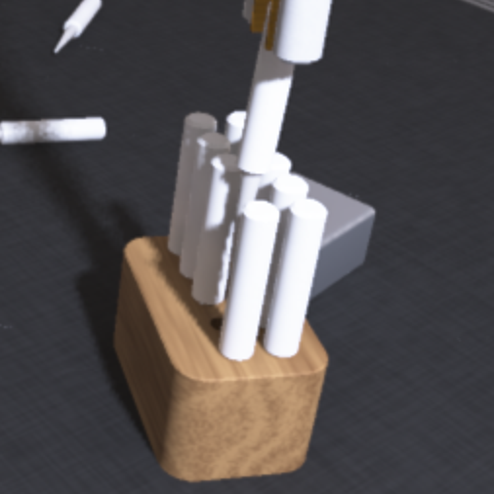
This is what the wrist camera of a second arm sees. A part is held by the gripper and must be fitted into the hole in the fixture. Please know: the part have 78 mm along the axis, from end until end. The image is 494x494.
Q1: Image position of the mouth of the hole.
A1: (220, 324)
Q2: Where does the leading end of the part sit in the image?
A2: (229, 274)
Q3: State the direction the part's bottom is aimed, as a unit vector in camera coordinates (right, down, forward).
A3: [-0.14, 0.89, 0.43]
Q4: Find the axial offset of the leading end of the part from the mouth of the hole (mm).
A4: 16.5
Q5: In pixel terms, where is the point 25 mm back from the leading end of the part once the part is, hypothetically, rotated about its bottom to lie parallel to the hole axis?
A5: (242, 196)
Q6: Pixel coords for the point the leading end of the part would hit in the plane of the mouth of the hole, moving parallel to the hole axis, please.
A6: (221, 323)
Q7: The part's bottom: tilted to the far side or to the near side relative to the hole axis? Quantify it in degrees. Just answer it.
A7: 5° to the near side
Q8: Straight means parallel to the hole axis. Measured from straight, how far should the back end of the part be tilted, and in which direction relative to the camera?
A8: 5°, toward the camera
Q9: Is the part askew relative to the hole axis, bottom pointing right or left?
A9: Left
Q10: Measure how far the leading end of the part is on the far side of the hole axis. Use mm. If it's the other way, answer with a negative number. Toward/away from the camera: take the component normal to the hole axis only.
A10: 0.6
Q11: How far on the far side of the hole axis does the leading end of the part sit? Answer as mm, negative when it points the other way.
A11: 0.6
